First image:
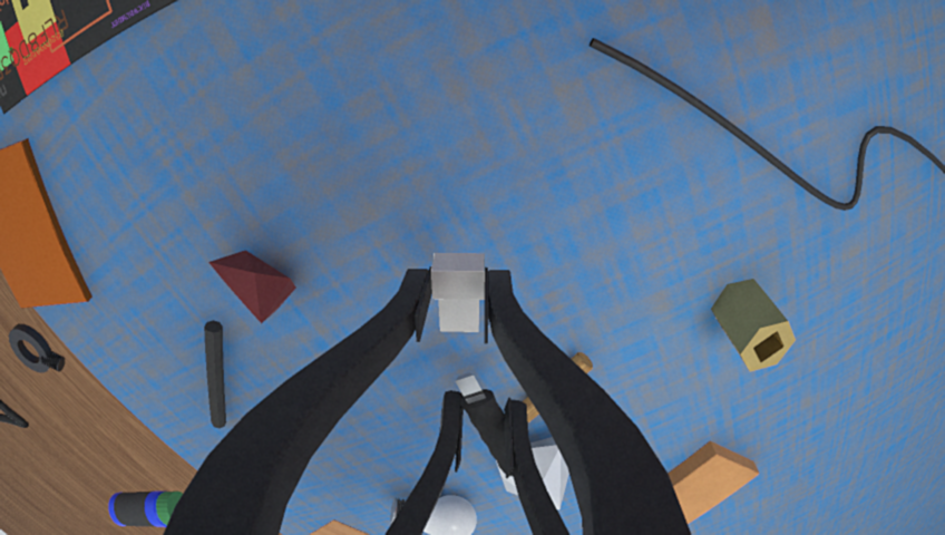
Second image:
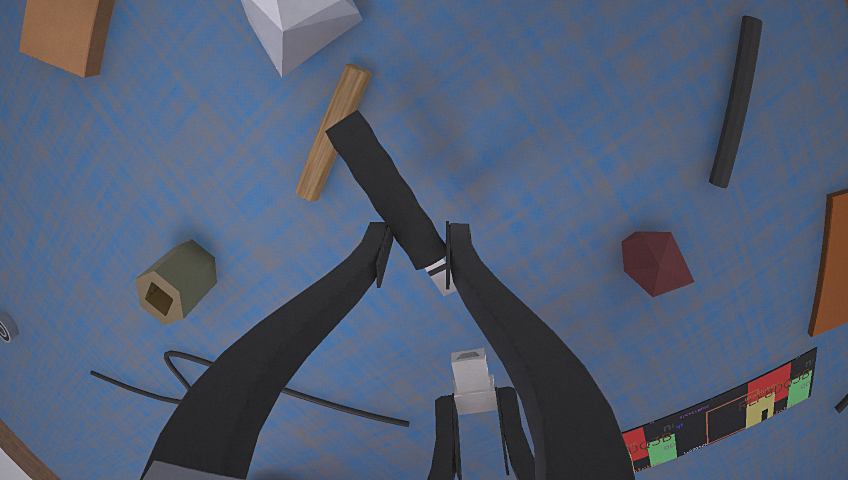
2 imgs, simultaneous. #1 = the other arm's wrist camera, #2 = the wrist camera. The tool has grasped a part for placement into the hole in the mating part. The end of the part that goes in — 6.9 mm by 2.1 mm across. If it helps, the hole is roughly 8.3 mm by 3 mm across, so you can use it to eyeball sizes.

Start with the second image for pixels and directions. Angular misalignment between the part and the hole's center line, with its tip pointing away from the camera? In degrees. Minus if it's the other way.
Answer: -2

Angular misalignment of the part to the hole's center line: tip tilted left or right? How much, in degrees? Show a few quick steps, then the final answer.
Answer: Tip at (453, 290)
50 mm back along its center line: (367, 160)
If it were straight, that would be at (422, 139)
The difference has a component of 58.8 px left
At about 3.41 px/mm, that's 58.8 / 3.41 = 17.2 mm
Its tail end leans asin(17.2 / 50) = 20° that way, so its tip points right
=> 20° right

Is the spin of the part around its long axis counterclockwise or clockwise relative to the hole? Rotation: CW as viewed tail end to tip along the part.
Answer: clockwise

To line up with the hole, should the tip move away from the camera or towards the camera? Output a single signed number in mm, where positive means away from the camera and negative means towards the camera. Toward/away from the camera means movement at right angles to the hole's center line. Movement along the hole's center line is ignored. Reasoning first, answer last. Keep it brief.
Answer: The second image: tip at (453, 290), hole at (468, 355)
The first image: tip at (464, 376), hole at (459, 325)
Let g be the gap along the axis, d the offset away from the second image's camera, and s the offset to the right in the second image
s ≈ -0.8 mm
In the second image it looks 21.5 mm out along the axis: 0.8 g + 0.59 d = 21.5
In the first image it looks 17.7 mm out along the axis: 0.76 g - 0.65 d - 0.09 s = 17.7
Solving: g = 25.2 mm, d = 2.3 mm
=> -2.3
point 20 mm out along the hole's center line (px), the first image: (460, 370)
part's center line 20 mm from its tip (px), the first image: (483, 410)
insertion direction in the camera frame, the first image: [0.00, -0.83, -0.56]
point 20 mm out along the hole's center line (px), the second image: (458, 306)
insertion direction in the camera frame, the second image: [0.20, 0.91, 0.36]
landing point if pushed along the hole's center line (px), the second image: (465, 352)
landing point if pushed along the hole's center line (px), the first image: (463, 321)

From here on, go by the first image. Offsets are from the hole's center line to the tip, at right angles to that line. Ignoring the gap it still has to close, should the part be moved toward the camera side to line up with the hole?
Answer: Yes

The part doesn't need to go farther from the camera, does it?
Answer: No, it doesn't.
